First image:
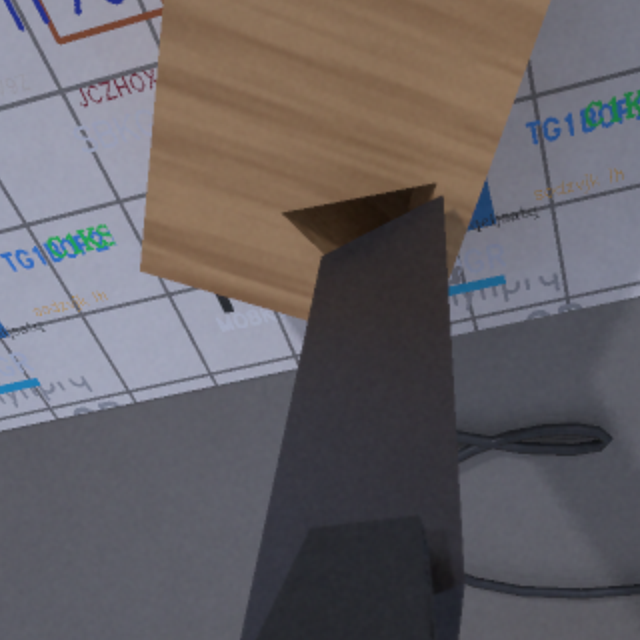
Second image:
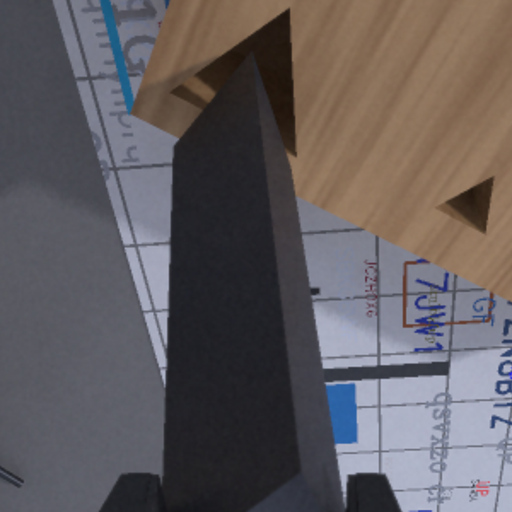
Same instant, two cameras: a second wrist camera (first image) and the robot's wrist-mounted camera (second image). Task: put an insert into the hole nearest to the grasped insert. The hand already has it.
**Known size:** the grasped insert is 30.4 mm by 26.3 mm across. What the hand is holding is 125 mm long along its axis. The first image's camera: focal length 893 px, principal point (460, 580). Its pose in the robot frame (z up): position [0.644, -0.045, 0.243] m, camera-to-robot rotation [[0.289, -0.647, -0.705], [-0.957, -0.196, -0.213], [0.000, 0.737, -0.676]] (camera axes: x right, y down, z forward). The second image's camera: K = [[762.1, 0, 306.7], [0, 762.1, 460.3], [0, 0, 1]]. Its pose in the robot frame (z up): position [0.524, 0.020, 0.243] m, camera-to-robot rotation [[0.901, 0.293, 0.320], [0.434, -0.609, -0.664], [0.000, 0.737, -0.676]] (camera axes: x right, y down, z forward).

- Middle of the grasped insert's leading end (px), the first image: (400, 261)
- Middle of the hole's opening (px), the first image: (370, 241)
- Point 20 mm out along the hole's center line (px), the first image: (363, 287)
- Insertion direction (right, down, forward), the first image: [0.00, -0.74, 0.68]
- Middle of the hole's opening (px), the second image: (251, 89)
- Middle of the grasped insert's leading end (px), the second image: (239, 123)
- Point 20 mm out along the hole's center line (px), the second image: (247, 125)
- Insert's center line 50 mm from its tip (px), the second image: (248, 242)
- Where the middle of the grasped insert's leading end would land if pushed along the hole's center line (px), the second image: (240, 115)
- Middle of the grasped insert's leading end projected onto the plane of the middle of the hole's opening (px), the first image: (400, 251)
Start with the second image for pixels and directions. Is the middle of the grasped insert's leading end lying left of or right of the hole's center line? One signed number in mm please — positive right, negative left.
-2.0
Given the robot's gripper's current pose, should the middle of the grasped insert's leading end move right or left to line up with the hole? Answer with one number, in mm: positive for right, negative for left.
2.0
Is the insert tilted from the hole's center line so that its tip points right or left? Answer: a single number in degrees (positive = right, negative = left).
-6
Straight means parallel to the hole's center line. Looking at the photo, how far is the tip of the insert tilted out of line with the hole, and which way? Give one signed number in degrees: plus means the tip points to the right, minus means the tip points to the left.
-6°
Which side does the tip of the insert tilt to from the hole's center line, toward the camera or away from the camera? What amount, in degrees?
Toward, 2 degrees
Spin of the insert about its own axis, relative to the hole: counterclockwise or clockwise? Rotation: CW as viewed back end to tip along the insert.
Counterclockwise
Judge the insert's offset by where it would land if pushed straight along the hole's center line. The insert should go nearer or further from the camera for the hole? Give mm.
Nearer, 6.9 mm.
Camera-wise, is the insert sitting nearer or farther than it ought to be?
farther
